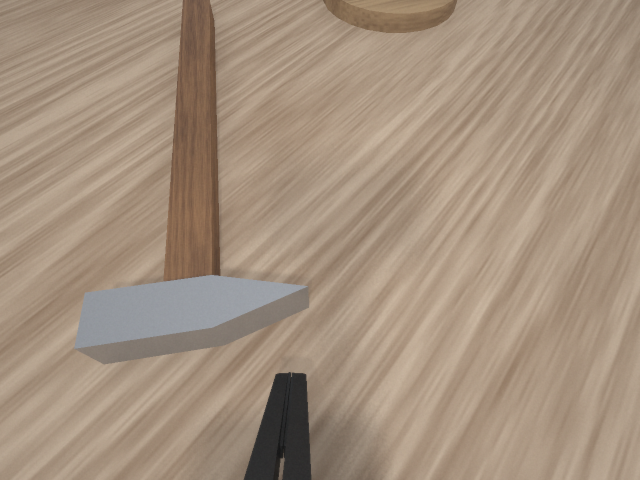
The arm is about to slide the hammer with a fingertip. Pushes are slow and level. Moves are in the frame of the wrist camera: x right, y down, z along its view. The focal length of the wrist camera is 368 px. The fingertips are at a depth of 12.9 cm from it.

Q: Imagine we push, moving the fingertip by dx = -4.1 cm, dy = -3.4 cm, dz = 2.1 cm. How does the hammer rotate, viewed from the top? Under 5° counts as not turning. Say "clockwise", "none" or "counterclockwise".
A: none
